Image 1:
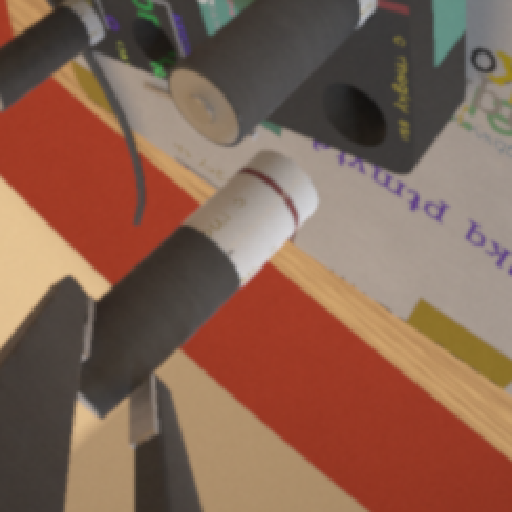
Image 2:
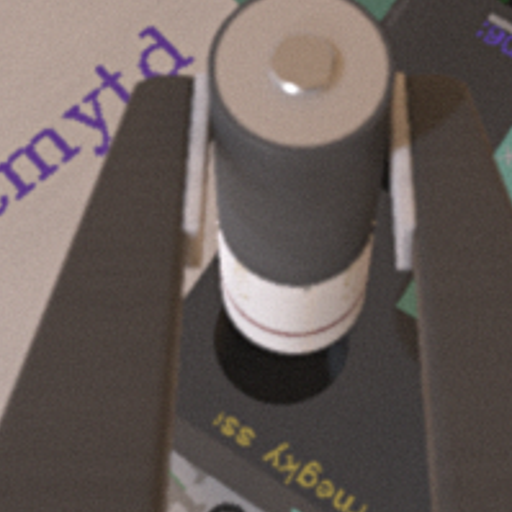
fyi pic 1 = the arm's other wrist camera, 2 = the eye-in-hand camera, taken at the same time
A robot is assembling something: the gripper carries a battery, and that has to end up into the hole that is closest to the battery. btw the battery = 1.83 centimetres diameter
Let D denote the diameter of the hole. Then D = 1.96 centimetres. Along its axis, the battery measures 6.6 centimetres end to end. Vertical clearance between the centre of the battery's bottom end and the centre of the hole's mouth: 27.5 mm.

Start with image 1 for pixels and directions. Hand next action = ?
Move the battery 0.13 cm to the right and 0.18 cm further from the camera. Then push it straight in.
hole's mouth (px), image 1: [353, 115]
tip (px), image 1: [286, 181]
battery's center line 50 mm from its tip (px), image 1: [124, 336]
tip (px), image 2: [294, 283]
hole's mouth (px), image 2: [282, 337]
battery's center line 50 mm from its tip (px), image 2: [299, 128]
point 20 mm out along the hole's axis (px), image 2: [280, 293]
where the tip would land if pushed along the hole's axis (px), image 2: [294, 345]
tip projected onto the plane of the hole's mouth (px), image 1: [352, 109]

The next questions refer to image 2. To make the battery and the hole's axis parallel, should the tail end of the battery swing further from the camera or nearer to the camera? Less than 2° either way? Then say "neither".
neither
